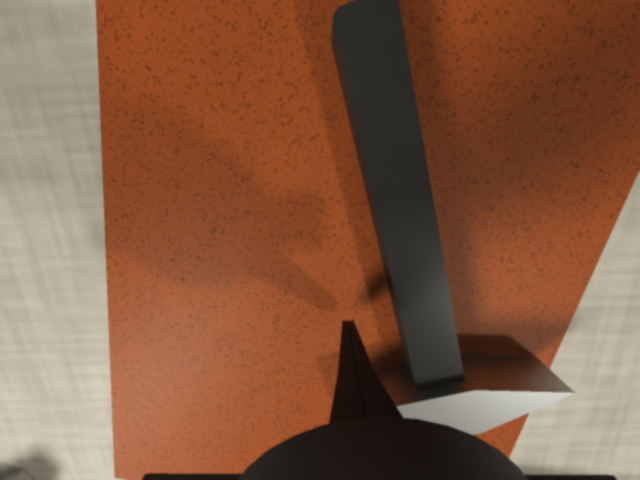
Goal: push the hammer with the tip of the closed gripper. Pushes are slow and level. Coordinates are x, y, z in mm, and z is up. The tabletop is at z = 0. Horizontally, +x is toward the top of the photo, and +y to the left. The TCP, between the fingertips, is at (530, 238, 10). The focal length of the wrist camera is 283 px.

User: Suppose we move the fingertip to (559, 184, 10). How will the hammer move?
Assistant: It slides, and turns clockwise by about 30° (seen from above).
